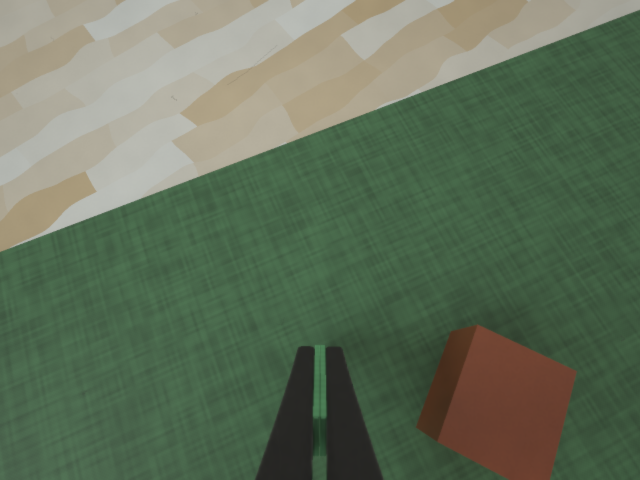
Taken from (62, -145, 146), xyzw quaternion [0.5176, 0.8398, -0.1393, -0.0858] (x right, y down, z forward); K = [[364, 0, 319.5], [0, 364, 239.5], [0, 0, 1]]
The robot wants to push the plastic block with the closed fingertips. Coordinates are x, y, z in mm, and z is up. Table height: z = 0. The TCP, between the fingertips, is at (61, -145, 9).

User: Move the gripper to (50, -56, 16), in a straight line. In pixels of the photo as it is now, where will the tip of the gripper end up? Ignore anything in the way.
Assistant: (592, 462)

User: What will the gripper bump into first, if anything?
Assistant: The plastic block
